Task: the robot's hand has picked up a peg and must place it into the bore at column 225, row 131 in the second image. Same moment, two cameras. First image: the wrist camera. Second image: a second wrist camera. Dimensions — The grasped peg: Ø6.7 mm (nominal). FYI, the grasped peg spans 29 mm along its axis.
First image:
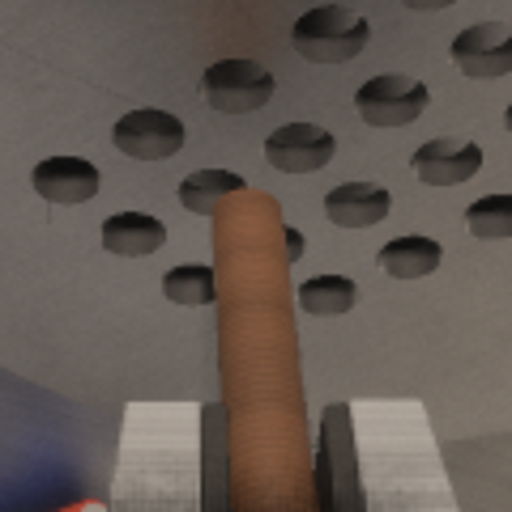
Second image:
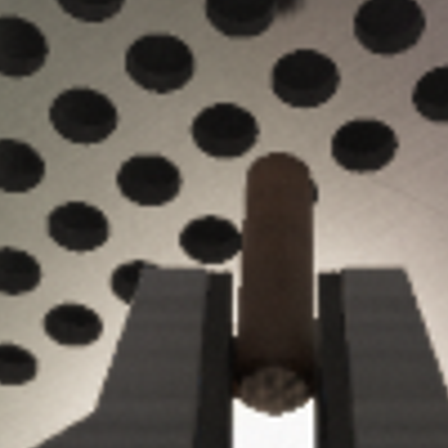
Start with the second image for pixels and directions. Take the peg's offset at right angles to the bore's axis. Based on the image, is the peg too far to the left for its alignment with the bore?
No

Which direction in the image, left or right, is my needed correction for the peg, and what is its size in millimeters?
Left, 5.8 mm
